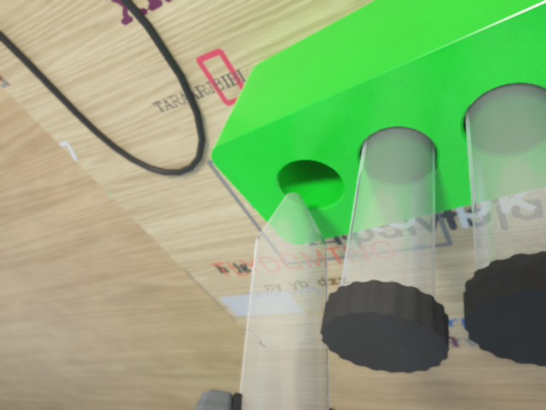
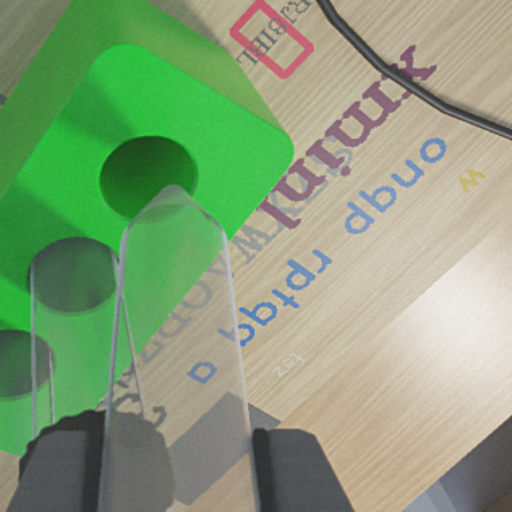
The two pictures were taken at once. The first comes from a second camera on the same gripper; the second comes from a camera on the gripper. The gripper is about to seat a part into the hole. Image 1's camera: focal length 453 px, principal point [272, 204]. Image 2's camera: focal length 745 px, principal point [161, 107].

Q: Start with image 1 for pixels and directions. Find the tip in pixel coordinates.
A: [293, 198]
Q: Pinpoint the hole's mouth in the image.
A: [310, 186]
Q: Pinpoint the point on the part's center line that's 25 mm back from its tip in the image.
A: [290, 264]
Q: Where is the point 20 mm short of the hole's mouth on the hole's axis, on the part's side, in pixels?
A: [298, 232]
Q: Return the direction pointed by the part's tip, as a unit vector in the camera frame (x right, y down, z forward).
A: [0.06, -0.77, 0.64]
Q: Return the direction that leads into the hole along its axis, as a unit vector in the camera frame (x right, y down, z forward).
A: [0.23, -0.72, 0.65]
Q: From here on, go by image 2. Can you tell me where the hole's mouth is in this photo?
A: [147, 180]
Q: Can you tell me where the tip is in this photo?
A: [173, 194]
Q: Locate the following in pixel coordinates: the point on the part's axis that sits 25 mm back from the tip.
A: [174, 268]
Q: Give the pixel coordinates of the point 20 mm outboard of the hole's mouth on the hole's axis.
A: [162, 230]
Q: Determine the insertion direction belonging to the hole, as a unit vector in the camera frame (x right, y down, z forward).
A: [-0.17, -0.42, 0.89]
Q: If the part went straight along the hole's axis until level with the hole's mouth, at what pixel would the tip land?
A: [167, 177]
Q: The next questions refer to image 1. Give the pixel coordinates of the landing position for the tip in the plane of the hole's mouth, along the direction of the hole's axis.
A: [297, 181]
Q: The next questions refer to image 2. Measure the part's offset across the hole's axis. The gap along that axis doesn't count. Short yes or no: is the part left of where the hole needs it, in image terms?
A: No
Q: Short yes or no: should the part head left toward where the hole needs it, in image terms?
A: Yes
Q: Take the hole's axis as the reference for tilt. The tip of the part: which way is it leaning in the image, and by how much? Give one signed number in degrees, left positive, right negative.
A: -10°
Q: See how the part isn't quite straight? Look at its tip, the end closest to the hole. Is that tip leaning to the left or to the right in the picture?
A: Right
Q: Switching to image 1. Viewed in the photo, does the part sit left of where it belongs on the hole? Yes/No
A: Yes
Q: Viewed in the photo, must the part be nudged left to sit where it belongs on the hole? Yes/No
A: No
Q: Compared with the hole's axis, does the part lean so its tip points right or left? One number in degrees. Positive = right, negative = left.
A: -10
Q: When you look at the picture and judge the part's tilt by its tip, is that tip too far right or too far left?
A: The tip is too far left.
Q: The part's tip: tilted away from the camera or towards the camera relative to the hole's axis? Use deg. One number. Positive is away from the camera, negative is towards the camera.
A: -1
